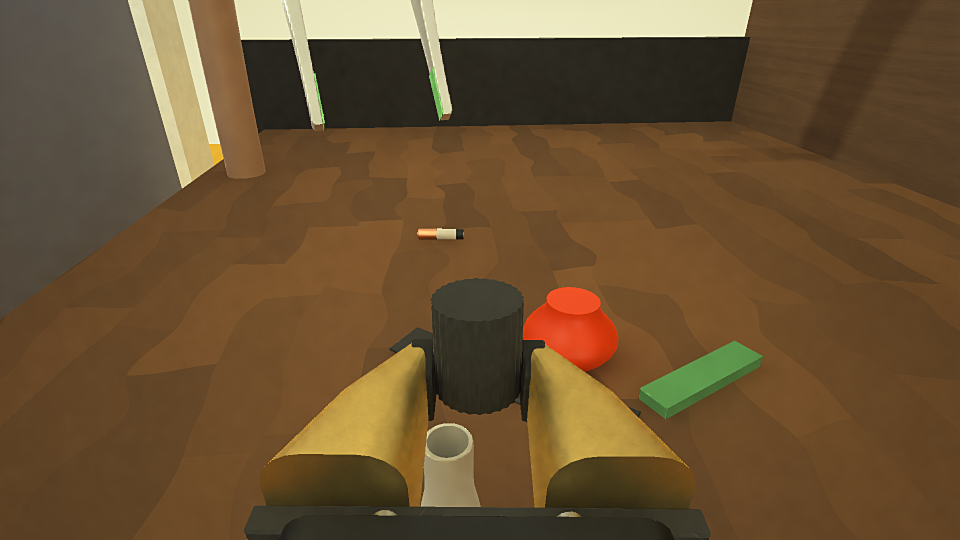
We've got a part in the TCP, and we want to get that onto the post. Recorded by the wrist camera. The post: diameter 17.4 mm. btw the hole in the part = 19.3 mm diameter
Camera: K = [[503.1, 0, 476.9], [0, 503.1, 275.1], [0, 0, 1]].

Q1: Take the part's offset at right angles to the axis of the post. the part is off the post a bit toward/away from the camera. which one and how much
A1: toward, 13.4 mm
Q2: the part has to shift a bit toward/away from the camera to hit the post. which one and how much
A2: away, 13.4 mm
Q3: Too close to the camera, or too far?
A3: Too close.
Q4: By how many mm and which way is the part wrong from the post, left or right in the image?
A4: 9.8 mm right
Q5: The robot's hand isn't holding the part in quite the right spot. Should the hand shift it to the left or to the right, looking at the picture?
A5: It should shift it to the left.
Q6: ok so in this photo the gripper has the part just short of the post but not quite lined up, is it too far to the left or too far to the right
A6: too far to the right
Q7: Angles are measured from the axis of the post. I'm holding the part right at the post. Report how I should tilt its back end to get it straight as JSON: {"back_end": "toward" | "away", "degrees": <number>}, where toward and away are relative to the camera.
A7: {"back_end": "toward", "degrees": 3}
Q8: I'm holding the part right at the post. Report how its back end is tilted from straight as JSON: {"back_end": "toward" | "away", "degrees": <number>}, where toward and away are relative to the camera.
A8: {"back_end": "away", "degrees": 3}
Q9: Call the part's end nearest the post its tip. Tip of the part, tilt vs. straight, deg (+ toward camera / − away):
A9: 3°
